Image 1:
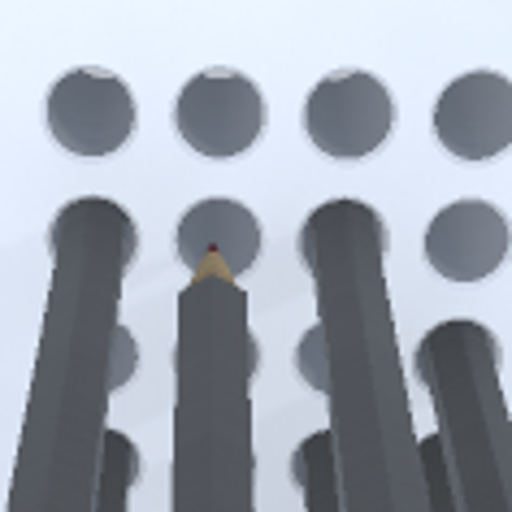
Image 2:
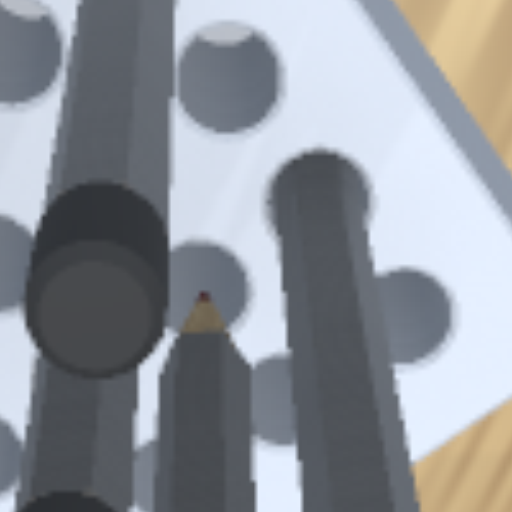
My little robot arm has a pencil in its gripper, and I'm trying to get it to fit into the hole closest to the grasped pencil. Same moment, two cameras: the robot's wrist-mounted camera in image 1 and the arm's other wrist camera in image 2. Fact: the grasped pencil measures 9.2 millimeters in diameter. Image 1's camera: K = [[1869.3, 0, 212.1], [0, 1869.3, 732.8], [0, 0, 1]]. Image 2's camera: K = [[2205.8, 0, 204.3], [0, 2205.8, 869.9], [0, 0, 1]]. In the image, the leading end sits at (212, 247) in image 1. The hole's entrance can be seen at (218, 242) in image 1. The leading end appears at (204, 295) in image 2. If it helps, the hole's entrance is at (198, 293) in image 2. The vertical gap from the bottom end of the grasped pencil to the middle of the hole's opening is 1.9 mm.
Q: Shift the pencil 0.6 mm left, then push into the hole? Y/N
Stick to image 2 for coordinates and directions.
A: Yes. It's already straight, so go ahead.
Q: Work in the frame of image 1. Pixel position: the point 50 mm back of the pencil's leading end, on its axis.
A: (212, 417)
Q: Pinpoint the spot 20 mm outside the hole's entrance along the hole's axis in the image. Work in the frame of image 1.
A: (218, 301)
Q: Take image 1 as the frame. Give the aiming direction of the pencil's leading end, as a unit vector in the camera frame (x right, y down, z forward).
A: [0.00, -0.57, 0.82]
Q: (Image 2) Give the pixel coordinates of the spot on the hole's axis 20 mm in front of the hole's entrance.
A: (199, 364)
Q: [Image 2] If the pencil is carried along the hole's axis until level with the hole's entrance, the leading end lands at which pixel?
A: (204, 289)
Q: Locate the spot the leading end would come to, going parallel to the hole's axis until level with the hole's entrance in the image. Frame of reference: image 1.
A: (212, 241)
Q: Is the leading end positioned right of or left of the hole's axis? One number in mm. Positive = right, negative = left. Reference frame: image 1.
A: -0.7
